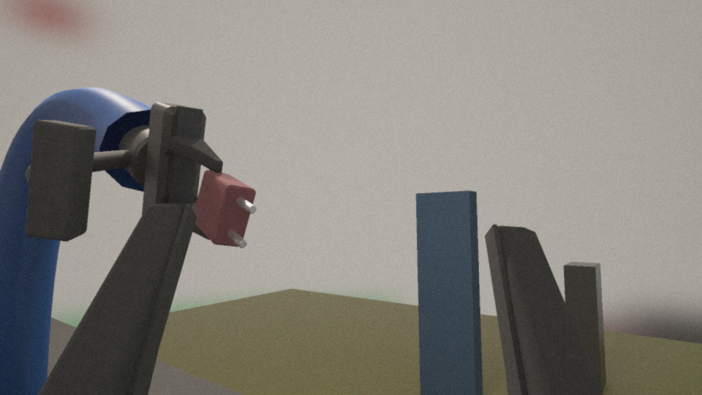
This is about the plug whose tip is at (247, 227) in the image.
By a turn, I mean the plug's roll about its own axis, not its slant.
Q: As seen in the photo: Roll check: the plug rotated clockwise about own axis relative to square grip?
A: yes
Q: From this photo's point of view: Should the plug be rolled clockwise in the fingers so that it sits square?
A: no
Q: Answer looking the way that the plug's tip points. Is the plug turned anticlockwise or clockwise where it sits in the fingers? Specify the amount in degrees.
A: anticlockwise, 8.4°
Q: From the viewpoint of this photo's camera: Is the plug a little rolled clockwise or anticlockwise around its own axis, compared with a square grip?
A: clockwise
